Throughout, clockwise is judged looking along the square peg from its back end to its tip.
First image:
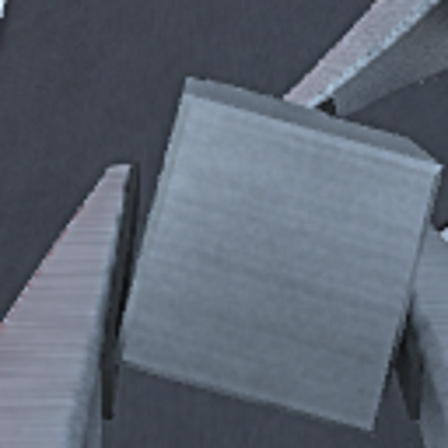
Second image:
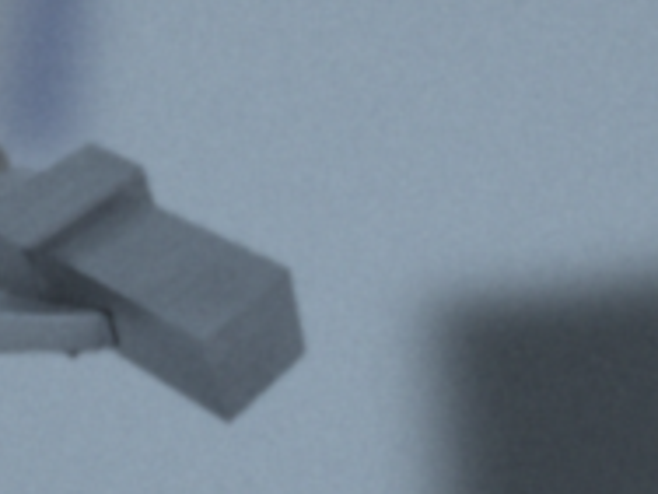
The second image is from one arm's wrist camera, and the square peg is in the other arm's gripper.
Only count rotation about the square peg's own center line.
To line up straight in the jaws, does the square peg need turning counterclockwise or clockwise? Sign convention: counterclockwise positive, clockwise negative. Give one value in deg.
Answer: 15
